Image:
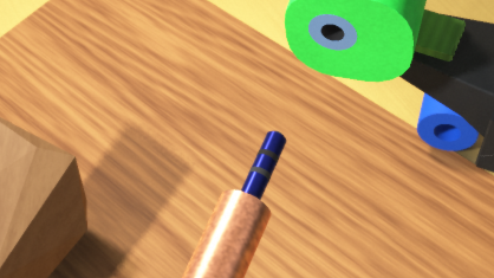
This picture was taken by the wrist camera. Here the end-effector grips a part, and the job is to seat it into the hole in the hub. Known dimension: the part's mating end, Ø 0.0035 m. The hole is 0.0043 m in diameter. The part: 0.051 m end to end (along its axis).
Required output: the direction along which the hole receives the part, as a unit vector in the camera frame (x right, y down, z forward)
[0.23, -0.87, 0.44]
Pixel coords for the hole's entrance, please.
[332, 32]
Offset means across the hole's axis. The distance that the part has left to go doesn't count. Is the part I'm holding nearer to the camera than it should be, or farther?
It's farther than it should be.
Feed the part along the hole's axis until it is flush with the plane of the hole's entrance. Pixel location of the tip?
[311, 29]
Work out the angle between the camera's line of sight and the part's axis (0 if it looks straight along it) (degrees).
59°
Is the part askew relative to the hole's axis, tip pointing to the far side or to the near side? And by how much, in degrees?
Near side, 1°
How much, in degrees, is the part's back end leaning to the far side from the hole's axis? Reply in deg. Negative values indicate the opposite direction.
1
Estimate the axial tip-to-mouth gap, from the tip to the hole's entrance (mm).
23.2 mm
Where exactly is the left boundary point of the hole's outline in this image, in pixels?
[321, 28]
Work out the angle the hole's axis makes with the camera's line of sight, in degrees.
50°
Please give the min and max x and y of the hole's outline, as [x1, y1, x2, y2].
[321, 23, 344, 40]
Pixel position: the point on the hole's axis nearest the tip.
[300, 139]
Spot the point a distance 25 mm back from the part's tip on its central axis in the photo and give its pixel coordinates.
[218, 265]
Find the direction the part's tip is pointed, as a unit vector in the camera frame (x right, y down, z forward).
[0.33, -0.84, 0.43]
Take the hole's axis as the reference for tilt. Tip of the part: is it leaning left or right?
Right.
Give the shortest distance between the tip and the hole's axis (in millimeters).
3.8 mm
